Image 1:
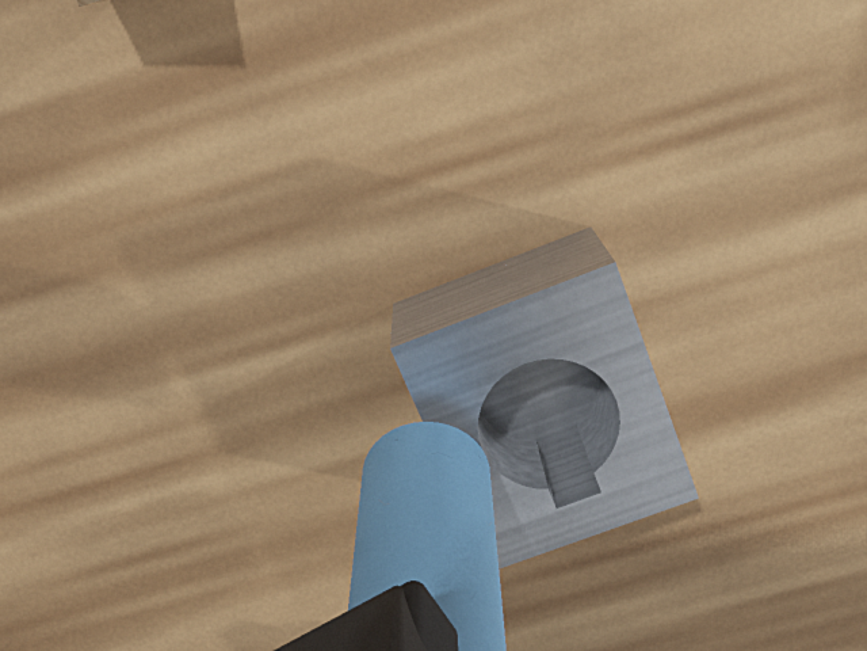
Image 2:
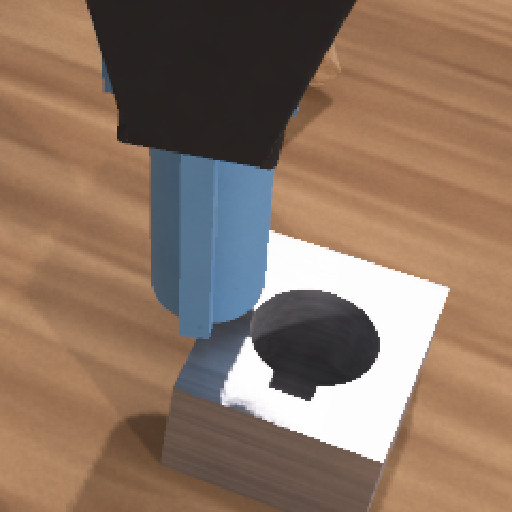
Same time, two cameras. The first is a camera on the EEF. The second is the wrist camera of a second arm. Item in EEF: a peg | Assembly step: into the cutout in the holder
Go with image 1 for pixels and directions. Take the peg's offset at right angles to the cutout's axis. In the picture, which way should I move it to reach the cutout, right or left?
right

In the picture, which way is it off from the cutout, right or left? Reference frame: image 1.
left

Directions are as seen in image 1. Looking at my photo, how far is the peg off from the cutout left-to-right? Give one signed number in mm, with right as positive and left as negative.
-16.1 mm

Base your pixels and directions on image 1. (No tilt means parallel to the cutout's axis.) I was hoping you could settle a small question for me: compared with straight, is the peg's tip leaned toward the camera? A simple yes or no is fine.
Yes

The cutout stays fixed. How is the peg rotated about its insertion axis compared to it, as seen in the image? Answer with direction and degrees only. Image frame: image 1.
counterclockwise 10 degrees

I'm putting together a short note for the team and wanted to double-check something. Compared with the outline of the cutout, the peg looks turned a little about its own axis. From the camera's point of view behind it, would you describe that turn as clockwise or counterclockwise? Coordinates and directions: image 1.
Counterclockwise

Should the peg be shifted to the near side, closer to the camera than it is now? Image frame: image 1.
Yes

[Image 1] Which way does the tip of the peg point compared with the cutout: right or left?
Right
